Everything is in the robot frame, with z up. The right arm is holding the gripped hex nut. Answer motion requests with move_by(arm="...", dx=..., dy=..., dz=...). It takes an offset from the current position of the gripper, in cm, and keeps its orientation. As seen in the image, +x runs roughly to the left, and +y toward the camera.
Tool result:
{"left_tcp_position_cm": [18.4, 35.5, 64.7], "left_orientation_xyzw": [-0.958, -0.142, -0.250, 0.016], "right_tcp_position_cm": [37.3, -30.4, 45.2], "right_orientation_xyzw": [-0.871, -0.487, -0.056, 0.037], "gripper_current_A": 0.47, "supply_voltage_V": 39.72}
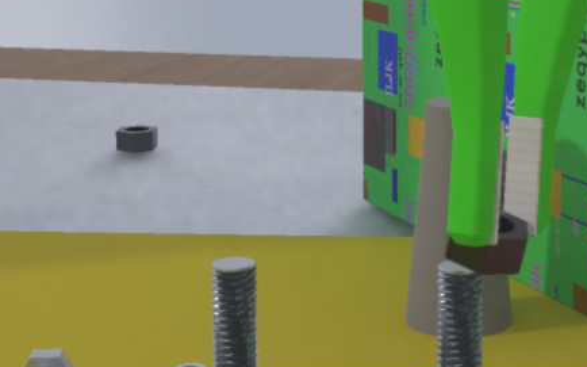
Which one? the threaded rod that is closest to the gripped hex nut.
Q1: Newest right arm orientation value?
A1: [-0.871, -0.487, -0.056, 0.037]
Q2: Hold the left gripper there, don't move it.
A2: move_by(arm="left", dx=0.0, dy=0.0, dz=0.0)
